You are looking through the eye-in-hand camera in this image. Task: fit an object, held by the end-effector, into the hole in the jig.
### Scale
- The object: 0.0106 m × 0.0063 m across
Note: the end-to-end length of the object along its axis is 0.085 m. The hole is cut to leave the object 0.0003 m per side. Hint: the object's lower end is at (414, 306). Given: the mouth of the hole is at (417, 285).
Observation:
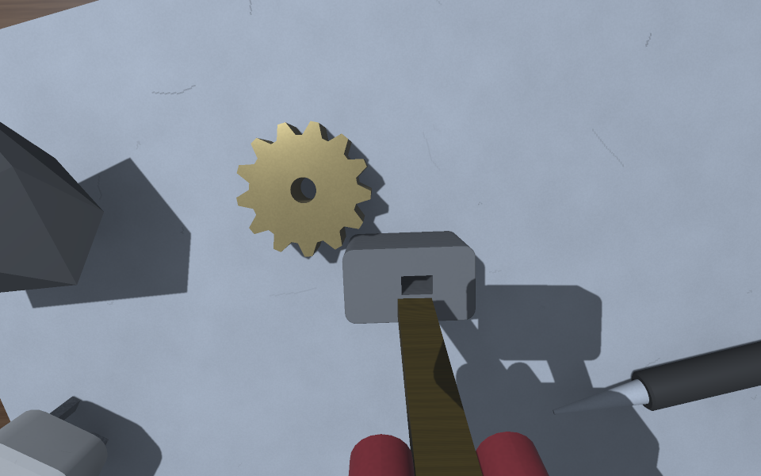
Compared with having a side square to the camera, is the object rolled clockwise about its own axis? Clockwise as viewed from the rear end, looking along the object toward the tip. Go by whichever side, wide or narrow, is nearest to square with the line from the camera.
yes
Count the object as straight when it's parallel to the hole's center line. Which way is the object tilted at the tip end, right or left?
Right
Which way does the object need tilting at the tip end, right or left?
Left
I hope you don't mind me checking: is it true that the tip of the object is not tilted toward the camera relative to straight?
No
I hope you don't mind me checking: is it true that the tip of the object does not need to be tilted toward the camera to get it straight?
Yes
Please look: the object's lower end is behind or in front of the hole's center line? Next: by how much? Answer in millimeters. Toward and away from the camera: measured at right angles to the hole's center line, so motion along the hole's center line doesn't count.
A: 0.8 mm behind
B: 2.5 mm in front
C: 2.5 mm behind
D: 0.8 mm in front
A
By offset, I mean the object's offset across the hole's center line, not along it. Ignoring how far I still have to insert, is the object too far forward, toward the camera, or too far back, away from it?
It's too far back.
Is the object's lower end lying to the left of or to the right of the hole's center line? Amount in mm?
left, 2.8 mm
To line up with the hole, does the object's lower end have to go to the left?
no
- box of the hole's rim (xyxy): [401, 275, 432, 295]
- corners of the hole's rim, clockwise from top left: (401, 276), (432, 275), (432, 294), (401, 295)
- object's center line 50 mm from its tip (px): (434, 417)
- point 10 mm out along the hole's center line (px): (419, 293)
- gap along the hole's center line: 19.1 mm
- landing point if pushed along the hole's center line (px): (410, 289)
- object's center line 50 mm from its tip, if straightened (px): (435, 389)
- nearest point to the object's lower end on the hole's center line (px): (422, 302)
